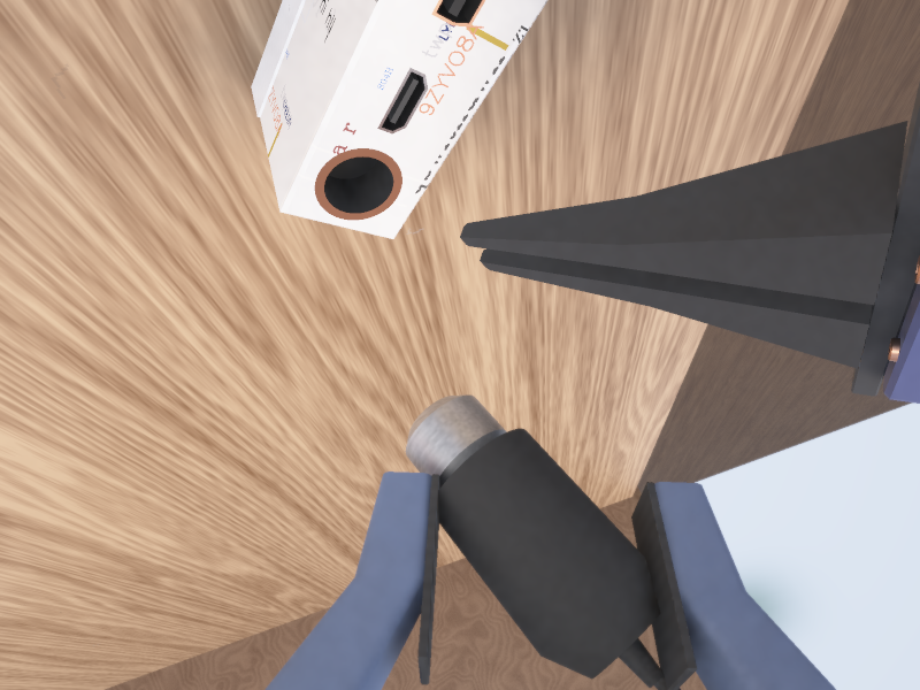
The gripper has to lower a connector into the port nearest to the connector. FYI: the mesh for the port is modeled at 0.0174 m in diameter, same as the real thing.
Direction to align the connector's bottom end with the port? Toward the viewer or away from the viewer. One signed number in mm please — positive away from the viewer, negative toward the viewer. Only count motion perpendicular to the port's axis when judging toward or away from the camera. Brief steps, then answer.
Tip at (434, 418), port at (359, 186)
Gap along the axis ≈ 66.4 mm
Pushed straight in, it lands at (359, 191)
Its miss has a component of 5.5 px away from the viewer
Scale that way ≈ 3.17 px/mm
Offset = 5.5 / 3.17 = 1.7 mm
=> -1.7
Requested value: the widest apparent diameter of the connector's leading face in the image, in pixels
62 px
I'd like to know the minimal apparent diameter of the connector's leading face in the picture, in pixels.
24 px
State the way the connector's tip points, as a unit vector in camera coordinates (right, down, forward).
[-0.62, -0.65, 0.45]
